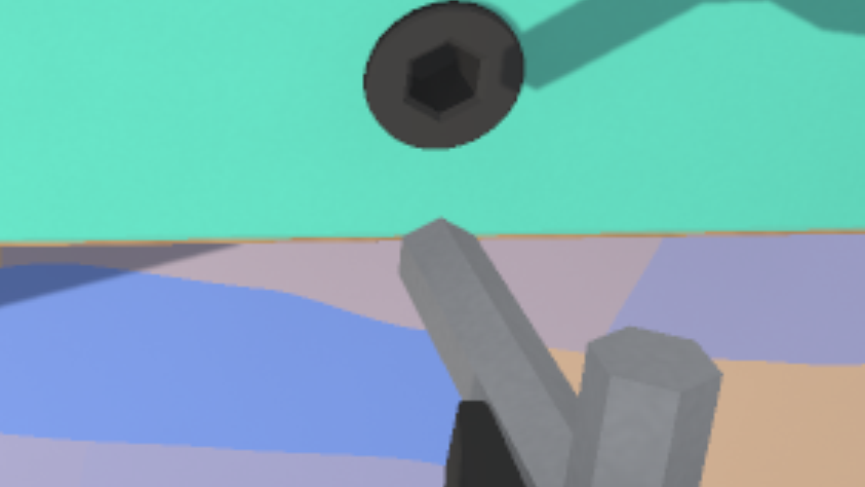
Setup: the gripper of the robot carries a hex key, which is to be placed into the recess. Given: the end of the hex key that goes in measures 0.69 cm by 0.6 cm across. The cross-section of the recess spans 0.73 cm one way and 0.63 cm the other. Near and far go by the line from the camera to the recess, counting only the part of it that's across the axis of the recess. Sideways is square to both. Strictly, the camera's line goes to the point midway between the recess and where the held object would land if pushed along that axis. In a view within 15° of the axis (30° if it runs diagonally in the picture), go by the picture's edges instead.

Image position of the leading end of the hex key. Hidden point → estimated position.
[435, 252]
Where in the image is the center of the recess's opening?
[446, 80]
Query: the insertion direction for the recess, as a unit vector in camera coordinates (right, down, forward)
[-0.03, -0.47, 0.88]
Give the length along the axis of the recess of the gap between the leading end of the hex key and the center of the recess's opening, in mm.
21.2 mm
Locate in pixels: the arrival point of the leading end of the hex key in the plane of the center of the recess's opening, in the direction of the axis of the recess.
[378, 137]
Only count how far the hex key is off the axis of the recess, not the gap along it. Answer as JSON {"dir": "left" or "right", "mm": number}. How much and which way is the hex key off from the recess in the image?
{"dir": "left", "mm": 8.0}
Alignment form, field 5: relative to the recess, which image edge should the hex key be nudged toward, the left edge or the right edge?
Right edge
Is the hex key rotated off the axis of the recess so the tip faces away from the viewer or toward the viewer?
away
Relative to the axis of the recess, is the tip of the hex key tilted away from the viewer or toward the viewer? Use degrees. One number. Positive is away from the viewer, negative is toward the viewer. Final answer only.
4
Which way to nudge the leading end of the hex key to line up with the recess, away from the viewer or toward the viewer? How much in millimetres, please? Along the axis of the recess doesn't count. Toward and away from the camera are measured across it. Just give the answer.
toward, 2.0 mm
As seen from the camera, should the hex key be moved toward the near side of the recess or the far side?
near
